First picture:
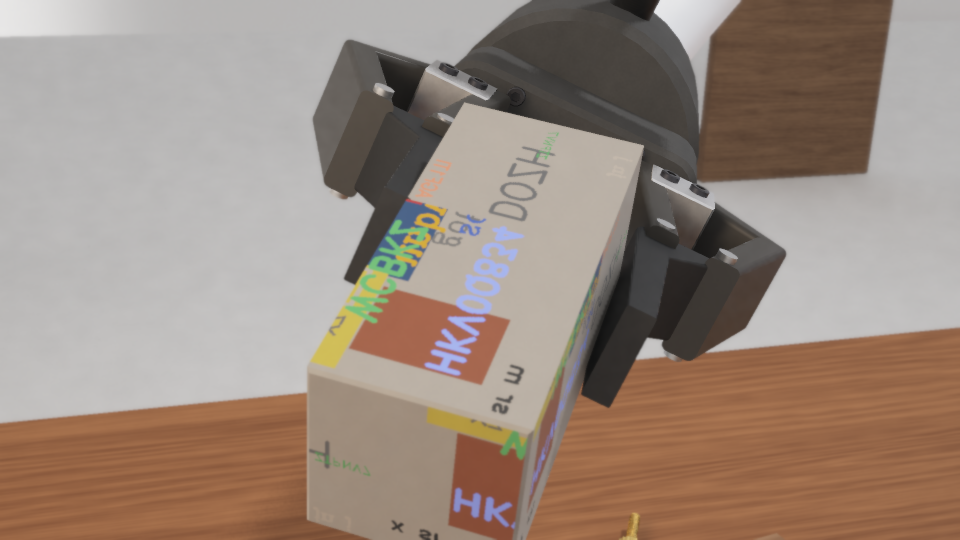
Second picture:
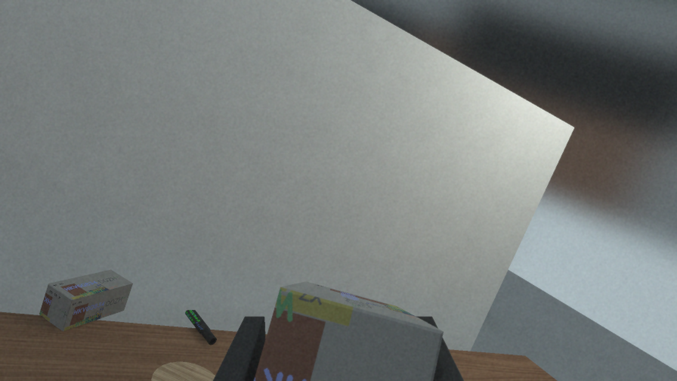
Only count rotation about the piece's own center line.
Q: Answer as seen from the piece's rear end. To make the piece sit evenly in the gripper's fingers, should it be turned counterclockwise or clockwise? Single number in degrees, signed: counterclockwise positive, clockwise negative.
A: +15
